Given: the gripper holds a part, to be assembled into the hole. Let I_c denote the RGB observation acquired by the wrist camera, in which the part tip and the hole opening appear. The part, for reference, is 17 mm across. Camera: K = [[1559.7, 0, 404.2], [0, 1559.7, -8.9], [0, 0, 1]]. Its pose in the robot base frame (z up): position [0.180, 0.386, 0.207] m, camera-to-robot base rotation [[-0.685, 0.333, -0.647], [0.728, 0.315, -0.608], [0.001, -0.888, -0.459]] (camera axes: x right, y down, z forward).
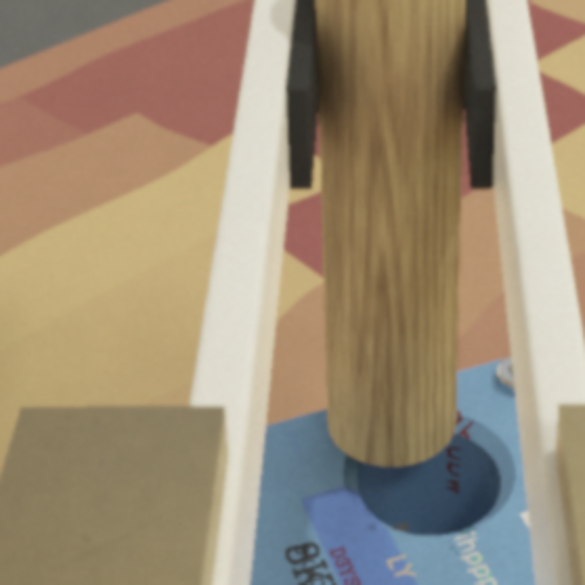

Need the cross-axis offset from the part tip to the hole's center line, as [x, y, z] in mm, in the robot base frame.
[1.9, 8.4, 0.0]
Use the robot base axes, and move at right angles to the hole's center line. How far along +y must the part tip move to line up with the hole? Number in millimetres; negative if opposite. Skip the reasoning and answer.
8.4
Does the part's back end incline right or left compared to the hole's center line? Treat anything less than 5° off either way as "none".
none
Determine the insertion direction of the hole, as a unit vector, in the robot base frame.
[0.00, 0.00, -1.00]
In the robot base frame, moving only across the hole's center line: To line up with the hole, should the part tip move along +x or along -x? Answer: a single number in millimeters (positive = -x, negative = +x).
-1.9
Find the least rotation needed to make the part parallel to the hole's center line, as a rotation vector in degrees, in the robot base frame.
[0, 0, 0]
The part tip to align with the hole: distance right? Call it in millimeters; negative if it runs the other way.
4.9
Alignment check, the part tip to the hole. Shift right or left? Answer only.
right
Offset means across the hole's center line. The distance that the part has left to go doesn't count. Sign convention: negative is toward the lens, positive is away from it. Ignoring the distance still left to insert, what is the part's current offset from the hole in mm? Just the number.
7.2
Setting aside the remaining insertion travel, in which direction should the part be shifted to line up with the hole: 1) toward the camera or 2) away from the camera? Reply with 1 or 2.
1
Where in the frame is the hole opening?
(429, 470)
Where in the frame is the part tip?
(392, 429)
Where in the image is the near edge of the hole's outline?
(429, 525)
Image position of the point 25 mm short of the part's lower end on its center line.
(391, 277)
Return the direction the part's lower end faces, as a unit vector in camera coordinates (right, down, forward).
[0.00, 0.89, 0.46]
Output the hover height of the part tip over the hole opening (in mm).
0.1 mm
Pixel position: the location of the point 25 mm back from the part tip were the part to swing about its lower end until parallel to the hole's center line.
(391, 277)
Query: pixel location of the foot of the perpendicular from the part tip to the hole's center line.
(429, 469)
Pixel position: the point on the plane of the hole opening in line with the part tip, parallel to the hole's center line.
(392, 430)
